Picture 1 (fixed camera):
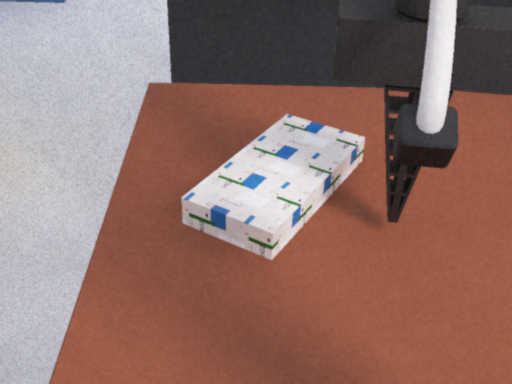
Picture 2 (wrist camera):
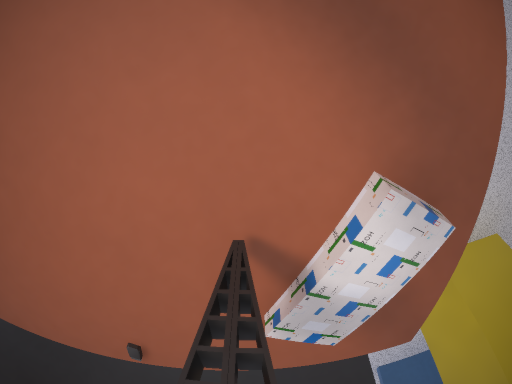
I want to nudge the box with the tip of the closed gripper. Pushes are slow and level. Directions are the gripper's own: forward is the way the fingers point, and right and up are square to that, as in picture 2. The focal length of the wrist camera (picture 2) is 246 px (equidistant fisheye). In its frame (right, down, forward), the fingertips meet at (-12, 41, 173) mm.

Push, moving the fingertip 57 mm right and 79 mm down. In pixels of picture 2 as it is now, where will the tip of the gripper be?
(302, 309)

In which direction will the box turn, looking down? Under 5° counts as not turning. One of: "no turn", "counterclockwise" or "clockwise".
counterclockwise
